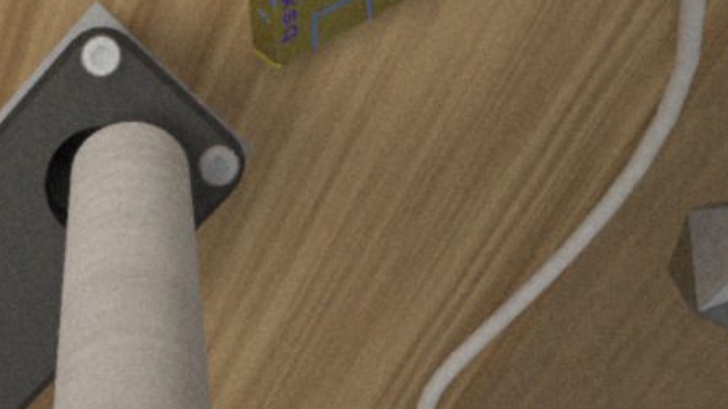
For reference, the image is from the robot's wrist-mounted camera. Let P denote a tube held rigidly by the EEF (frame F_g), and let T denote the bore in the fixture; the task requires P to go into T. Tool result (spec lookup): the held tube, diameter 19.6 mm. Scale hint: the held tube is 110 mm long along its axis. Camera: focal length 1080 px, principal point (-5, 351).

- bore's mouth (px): (102, 184)
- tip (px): (129, 175)
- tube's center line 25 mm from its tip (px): (130, 258)
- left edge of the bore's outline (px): (44, 184)
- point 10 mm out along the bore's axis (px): (103, 190)
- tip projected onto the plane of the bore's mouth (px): (128, 171)
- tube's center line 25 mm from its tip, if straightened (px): (137, 191)
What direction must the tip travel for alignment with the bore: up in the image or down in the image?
down
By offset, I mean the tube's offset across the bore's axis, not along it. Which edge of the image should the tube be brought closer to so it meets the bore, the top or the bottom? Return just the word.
bottom
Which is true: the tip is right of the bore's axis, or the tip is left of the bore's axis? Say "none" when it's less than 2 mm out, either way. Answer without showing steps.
right
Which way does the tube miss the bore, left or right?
right
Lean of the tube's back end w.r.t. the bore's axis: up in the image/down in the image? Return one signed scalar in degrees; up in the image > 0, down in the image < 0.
-24
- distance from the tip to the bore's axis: 5 mm
